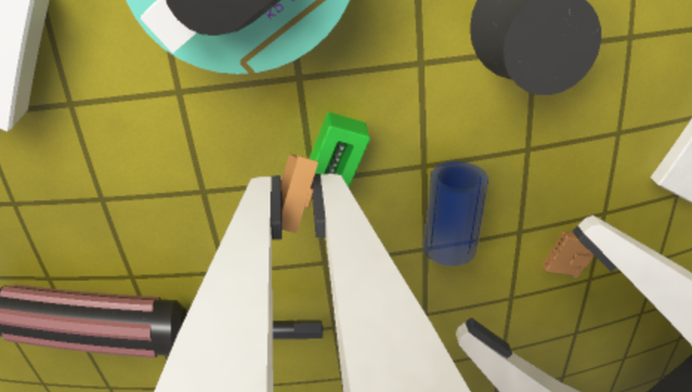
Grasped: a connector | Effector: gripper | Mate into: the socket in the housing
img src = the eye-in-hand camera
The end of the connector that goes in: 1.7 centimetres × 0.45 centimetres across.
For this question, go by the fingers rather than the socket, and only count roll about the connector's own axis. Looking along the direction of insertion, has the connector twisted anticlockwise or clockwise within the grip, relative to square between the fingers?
clockwise
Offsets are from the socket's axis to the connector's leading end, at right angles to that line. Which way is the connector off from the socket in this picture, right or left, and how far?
Left, 13.5 mm
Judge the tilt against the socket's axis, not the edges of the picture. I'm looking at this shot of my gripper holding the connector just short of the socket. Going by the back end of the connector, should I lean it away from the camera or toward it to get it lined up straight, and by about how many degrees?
Away from the camera, 25°
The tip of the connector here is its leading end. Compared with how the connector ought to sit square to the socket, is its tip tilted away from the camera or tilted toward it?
Away from the camera
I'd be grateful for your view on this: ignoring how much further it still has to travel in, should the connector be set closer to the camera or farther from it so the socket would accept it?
farther
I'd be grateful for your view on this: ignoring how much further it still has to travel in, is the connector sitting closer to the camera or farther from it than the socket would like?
closer
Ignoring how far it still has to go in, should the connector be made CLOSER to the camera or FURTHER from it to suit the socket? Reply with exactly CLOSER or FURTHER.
FURTHER
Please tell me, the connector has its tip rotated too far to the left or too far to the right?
Too far to the left.
